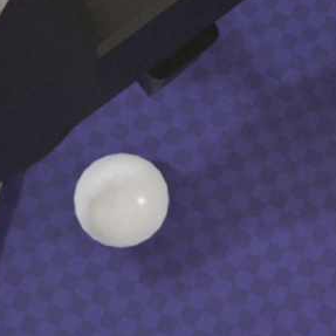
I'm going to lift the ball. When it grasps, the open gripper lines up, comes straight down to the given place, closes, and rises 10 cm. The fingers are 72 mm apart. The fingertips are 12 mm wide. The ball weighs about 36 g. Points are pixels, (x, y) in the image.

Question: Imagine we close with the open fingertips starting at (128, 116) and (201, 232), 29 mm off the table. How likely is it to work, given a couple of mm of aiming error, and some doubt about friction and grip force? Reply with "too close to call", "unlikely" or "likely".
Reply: unlikely
